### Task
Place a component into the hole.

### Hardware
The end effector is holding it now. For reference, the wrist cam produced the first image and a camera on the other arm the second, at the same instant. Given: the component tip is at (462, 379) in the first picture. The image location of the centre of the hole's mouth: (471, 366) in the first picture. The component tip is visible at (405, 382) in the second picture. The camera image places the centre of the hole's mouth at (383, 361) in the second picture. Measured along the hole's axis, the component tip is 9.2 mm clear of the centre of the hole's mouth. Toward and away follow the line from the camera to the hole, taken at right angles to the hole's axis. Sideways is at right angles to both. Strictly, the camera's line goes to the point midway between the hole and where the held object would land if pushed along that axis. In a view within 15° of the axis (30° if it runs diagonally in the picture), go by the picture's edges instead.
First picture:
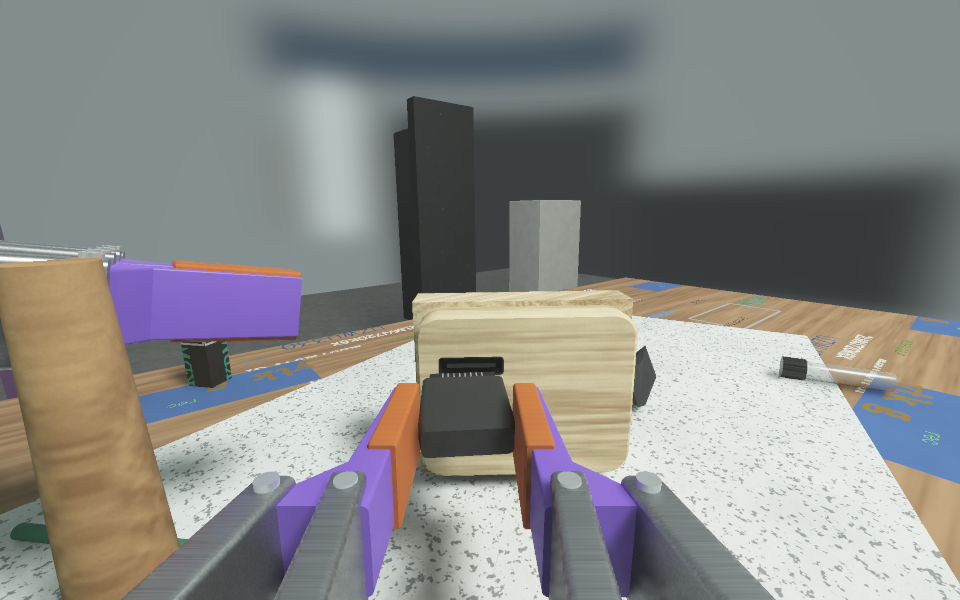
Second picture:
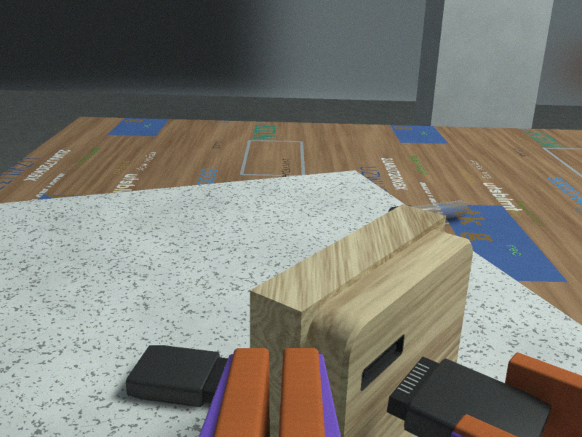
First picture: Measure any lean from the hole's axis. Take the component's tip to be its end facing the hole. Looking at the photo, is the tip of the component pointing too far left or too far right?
It's pointing too far left.

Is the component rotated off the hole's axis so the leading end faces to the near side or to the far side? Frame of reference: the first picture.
near side

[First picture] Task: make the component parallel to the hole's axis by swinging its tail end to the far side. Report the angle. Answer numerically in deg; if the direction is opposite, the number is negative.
-4

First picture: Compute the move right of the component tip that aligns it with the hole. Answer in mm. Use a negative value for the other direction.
+3.2

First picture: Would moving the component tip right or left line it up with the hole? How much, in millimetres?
right, 3.2 mm

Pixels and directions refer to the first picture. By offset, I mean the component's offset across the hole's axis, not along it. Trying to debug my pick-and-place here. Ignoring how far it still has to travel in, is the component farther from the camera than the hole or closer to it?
Farther

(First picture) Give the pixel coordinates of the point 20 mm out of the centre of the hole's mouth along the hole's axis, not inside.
(470, 388)

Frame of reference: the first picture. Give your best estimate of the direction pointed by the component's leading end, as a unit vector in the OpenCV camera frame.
[-0.09, -0.28, 0.96]

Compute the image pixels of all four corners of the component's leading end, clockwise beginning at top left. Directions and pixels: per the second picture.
(422, 355), (419, 371), (385, 412), (389, 396)

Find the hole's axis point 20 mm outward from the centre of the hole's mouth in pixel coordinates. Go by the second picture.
(444, 387)

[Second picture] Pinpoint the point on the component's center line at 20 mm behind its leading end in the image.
(471, 412)

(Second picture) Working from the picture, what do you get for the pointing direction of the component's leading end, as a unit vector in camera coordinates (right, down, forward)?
[-0.83, -0.29, 0.47]

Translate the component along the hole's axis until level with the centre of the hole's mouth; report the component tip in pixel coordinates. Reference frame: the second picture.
(377, 370)

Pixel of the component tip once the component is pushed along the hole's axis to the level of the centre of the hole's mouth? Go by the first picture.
(462, 369)

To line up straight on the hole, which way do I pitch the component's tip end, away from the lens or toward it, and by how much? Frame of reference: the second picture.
Away from the lens, 6°

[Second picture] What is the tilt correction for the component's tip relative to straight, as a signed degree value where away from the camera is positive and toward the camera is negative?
+6°
